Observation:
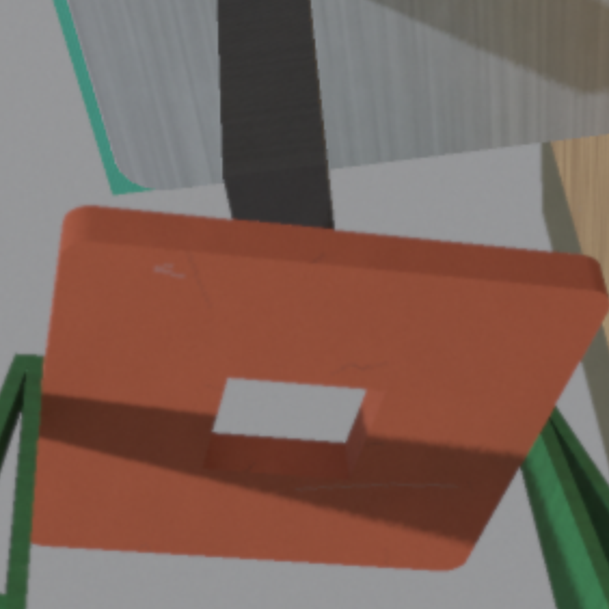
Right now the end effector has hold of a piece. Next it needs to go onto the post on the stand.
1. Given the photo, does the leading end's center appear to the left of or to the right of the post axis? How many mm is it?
left, 0.5 mm
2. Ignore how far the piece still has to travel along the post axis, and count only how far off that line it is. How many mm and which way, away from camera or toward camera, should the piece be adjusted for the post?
5.0 mm away from the camera.
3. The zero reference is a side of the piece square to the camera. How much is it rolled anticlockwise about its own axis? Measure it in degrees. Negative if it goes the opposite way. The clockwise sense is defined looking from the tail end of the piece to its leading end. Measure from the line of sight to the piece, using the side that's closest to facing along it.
-14
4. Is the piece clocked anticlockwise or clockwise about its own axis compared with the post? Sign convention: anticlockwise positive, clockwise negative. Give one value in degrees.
-19
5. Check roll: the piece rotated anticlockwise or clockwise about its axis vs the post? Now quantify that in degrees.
clockwise, 19°
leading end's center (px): (288, 393)
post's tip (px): (280, 206)
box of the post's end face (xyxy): [222, 163, 335, 245]
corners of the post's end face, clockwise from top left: (222, 176), (325, 163), (335, 233), (237, 245)
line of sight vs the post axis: 46°
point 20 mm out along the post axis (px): (290, 345)
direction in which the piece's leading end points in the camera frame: [-0.04, -0.72, 0.70]
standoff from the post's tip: 29.7 mm
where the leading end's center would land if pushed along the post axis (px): (273, 175)
